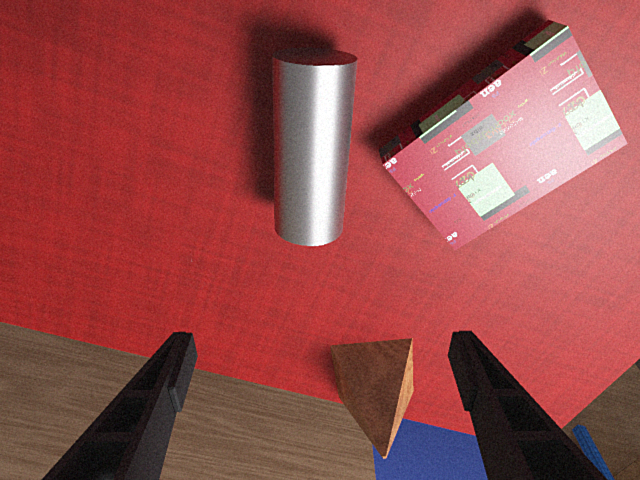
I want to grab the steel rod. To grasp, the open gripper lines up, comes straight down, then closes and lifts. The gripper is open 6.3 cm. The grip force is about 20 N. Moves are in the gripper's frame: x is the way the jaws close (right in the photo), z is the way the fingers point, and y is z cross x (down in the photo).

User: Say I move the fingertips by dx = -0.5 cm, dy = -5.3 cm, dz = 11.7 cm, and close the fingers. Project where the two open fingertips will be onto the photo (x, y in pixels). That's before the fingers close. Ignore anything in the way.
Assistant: [230, 32] and [388, 31]

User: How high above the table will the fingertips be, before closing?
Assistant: 2.1 cm

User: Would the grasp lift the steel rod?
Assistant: No.

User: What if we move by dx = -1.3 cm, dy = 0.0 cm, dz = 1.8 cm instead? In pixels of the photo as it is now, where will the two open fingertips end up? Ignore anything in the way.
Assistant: [164, 296] and [387, 295]

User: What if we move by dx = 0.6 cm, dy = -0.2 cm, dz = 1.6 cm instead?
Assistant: [228, 295] and [457, 294]
